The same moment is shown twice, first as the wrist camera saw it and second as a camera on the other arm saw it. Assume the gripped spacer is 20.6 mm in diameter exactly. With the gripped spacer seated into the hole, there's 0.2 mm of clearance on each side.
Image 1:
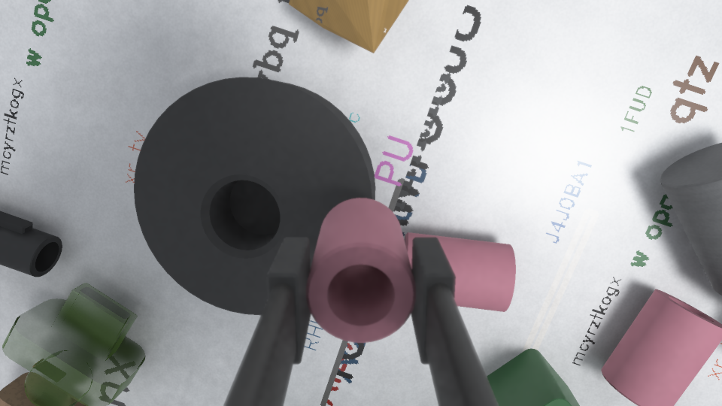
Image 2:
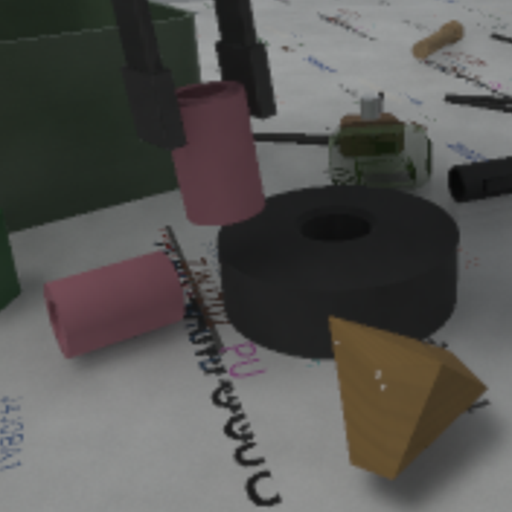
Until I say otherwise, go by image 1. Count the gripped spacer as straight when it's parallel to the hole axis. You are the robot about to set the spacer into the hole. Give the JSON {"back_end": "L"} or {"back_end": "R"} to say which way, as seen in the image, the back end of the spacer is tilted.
{"back_end": "R"}

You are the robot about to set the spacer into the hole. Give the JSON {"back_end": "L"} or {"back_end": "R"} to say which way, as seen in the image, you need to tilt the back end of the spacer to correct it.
{"back_end": "L"}

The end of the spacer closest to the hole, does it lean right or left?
It leans left.

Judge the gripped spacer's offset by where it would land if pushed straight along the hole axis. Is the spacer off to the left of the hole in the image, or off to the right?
It's off to the right.

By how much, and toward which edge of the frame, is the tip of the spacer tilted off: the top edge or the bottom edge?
4° toward the top edge

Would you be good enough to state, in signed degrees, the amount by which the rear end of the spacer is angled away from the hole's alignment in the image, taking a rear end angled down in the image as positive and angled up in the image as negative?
+4°

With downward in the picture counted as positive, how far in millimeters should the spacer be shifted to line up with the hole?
-1.0 mm
